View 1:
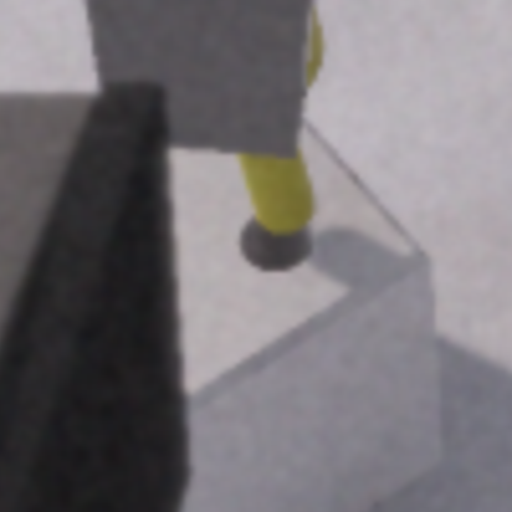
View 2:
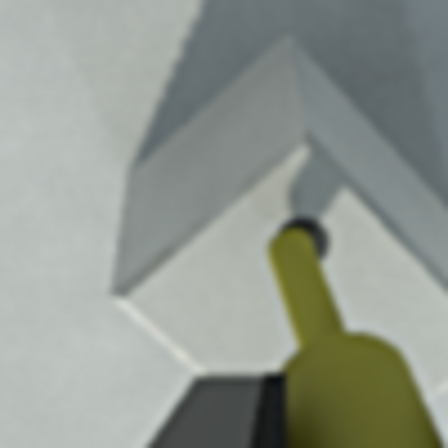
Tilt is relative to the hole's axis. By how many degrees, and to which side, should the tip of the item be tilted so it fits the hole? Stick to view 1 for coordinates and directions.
4.9° to the left

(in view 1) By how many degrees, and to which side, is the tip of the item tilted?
4.9° to the right

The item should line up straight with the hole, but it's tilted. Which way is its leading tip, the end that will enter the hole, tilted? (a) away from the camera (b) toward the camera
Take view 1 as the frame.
a

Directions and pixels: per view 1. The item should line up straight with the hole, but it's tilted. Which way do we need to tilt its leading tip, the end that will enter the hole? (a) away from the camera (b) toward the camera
b

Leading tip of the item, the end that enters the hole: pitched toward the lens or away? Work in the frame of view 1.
Away

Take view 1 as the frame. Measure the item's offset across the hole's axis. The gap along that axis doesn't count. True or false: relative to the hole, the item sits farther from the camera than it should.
True

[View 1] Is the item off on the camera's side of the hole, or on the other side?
the other side

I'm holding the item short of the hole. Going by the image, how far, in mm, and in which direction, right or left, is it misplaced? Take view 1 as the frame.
1 mm, right
